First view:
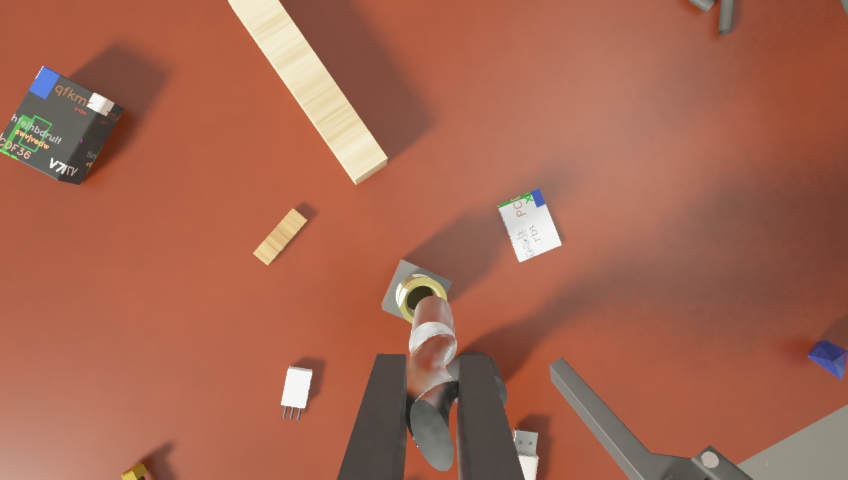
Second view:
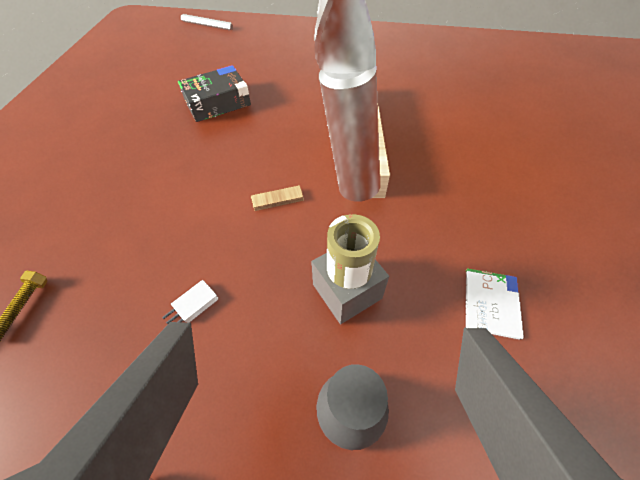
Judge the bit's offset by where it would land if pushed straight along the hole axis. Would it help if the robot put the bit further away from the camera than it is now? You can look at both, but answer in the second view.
Yes
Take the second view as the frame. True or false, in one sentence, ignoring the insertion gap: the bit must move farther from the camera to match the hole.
True, it must move farther from the camera.
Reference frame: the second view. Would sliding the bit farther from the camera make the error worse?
No
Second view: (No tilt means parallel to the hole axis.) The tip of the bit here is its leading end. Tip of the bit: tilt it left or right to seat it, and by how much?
Left by 9°
